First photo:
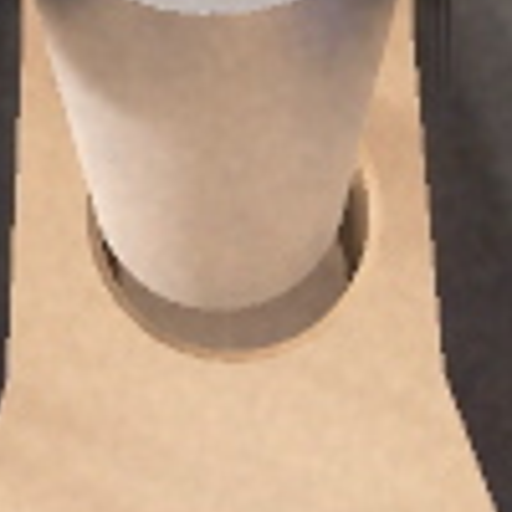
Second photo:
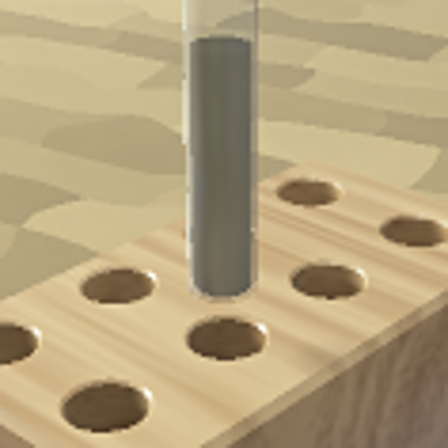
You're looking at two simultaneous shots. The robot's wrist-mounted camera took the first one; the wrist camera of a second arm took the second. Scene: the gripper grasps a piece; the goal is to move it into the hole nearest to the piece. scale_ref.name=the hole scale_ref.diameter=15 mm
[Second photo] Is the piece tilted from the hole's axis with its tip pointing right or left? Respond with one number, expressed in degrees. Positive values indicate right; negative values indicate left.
0

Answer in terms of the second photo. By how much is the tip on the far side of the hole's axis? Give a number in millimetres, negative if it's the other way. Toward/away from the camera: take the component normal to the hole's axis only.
0.6

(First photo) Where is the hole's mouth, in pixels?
(233, 211)

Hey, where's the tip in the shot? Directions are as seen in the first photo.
(219, 182)

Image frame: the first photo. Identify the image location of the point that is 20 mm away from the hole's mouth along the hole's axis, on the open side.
(234, 161)

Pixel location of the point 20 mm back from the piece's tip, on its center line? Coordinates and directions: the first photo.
(218, 125)

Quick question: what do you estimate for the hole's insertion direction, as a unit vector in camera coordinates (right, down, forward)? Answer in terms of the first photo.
[0.02, 0.32, 0.95]

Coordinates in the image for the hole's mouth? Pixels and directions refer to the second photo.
(226, 336)

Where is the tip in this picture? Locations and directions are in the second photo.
(223, 288)

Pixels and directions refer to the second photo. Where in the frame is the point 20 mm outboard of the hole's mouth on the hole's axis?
(225, 239)

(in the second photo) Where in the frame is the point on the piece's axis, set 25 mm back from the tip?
(221, 163)

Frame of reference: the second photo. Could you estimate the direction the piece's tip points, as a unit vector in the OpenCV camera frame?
[0.01, 0.97, 0.26]

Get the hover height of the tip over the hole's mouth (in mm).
9.8 mm

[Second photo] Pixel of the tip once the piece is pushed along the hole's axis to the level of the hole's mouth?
(223, 335)

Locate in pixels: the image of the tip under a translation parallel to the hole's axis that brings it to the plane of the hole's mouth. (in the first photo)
(220, 205)
